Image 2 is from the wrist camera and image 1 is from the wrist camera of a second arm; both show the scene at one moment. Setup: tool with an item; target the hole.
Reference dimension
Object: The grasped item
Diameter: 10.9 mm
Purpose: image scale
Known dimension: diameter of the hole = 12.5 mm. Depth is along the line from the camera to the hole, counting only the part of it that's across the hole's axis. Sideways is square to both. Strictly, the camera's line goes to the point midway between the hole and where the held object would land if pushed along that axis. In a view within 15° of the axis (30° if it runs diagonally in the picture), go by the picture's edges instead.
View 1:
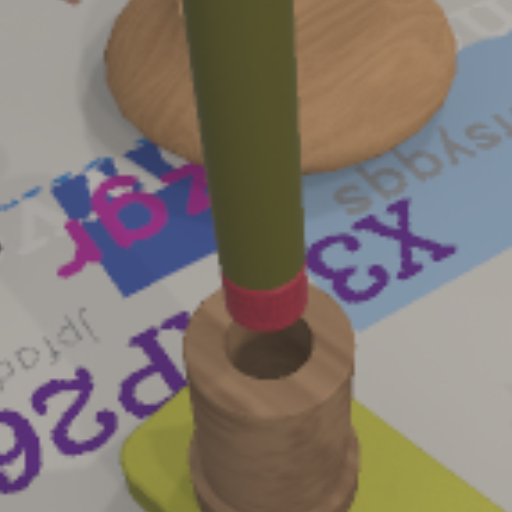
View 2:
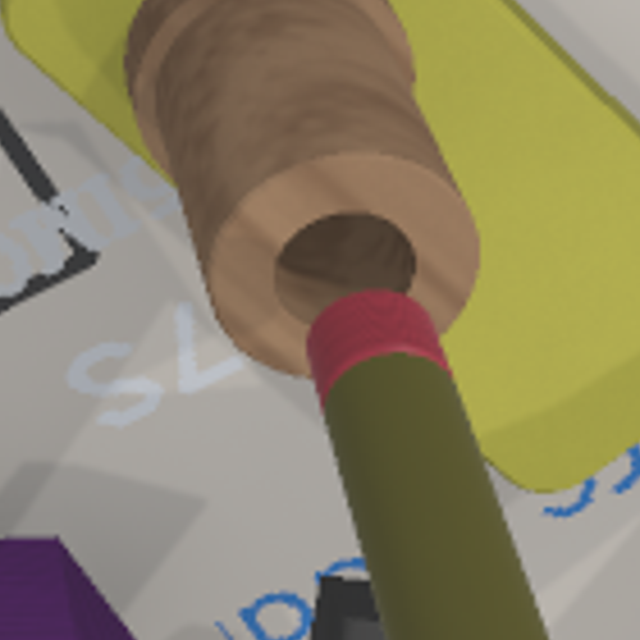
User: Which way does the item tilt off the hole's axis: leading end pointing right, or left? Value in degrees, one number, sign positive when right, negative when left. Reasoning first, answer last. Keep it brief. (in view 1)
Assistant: Leading end at (266, 302)
30 mm back along its center line: (250, 137)
If it were straight, that would be at (260, 137)
The difference has a component of 10.1 px left
At about 9.14 px/mm, that's 10.1 / 9.14 = 1.1 mm
Its tail end leans asin(1.1 / 30) = 2° that way, so its leading end points right
Answer: 2
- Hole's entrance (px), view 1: (268, 341)
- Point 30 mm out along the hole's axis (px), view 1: (262, 193)
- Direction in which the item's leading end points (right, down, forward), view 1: [-0.01, 0.59, 0.81]
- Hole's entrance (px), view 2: (344, 271)
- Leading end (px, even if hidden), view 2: (368, 336)
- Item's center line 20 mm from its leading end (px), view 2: (419, 492)
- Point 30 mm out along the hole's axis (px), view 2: (431, 496)
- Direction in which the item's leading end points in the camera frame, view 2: [0.02, -0.45, 0.89]
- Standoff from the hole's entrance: 9.2 mm
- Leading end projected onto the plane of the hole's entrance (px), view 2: (344, 273)
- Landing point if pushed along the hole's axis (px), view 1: (268, 343)
